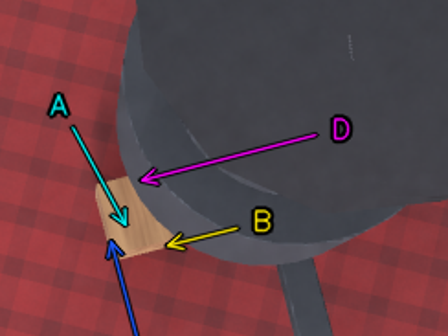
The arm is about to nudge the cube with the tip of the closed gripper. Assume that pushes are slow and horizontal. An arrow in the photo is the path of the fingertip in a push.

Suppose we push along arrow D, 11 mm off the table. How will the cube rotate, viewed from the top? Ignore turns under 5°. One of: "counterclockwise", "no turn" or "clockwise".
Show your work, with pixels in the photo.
The push goes from [316, 135] to [142, 180].
In the photo, it goes mostly left.
The center of mass is at [138, 215].
The push's line passes above the center of mass.
Pushing left, above the center of mass, turns it counterclockwise.
Answer: counterclockwise
